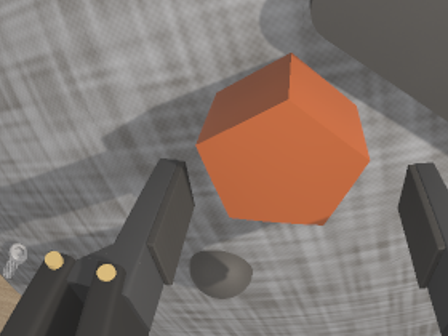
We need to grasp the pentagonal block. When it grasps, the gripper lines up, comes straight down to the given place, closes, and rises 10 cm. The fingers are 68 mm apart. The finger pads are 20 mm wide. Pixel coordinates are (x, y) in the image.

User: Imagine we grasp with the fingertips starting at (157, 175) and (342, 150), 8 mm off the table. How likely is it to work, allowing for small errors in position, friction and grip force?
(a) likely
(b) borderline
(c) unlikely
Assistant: c
